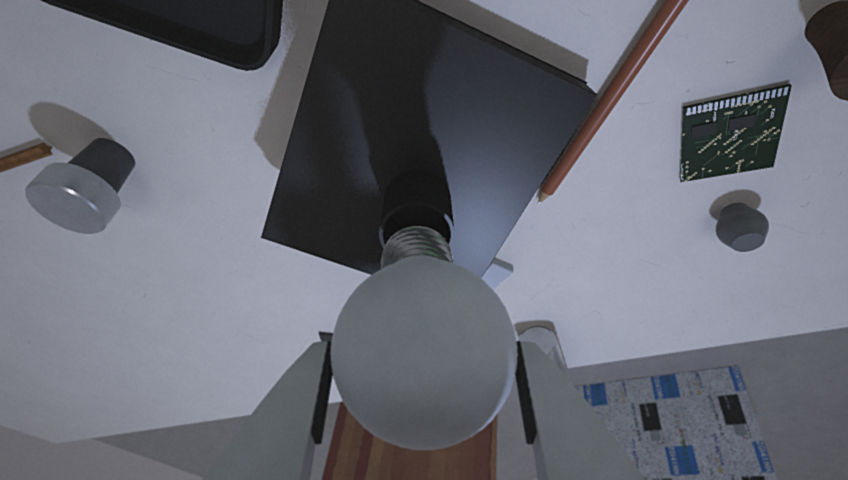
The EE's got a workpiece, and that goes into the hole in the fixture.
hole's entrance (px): [416, 235]
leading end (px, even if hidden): [416, 256]
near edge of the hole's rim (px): [417, 205]
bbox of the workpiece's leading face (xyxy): [384, 226, 448, 284]
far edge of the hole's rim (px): [416, 263]
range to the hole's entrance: 18.0 cm
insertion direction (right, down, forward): [0.00, -0.55, 0.84]
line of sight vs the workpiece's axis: 26°
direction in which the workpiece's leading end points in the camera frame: [-0.05, -0.40, 0.91]
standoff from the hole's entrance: 12.3 mm
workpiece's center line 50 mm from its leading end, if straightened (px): [414, 360]
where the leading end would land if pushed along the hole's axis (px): [417, 238]

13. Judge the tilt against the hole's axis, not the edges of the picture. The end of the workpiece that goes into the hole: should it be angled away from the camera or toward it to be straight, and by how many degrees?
Toward the camera, 10°

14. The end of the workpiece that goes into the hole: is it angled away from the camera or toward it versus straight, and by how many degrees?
Away from the camera, 10°

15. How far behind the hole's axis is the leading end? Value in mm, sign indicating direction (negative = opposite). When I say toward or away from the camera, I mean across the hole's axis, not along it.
1.4

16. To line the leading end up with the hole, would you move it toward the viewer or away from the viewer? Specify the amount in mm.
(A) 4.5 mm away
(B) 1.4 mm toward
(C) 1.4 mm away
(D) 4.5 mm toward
B

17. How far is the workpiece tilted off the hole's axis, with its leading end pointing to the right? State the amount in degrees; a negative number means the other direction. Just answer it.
-3

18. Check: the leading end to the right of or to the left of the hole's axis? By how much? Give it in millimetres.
right, 0.1 mm

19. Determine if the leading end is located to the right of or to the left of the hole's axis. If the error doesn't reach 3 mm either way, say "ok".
ok
